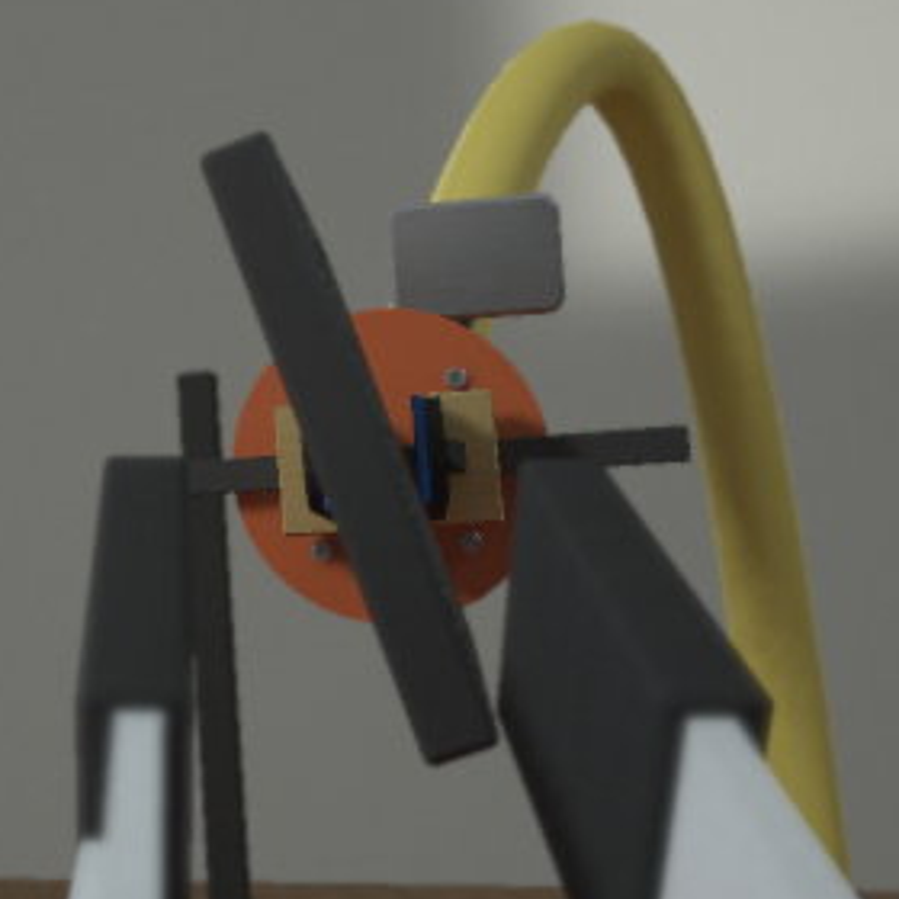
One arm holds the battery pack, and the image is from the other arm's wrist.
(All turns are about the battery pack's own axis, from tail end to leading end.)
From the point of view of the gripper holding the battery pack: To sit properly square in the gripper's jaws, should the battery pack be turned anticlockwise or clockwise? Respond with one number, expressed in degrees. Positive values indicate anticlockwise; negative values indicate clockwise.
16

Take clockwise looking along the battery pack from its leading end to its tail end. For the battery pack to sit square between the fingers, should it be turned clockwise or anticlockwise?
Clockwise

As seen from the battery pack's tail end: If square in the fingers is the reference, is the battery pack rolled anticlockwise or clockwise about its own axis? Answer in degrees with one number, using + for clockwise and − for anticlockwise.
16

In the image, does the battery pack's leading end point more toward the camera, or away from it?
Toward
